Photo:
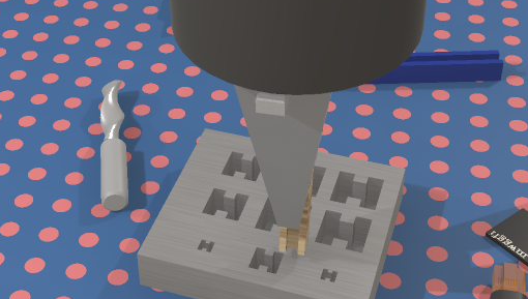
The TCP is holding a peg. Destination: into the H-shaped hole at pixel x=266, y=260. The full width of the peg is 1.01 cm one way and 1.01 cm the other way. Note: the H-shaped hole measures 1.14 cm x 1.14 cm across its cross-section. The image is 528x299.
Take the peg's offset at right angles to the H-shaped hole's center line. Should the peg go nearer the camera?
Yes

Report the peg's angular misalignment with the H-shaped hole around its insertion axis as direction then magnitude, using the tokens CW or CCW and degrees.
CCW 5

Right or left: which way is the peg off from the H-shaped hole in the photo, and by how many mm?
Right, 11 mm

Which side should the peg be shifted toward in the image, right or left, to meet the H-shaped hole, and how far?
Left, 11 mm

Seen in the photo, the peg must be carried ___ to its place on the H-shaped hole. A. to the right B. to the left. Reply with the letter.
B
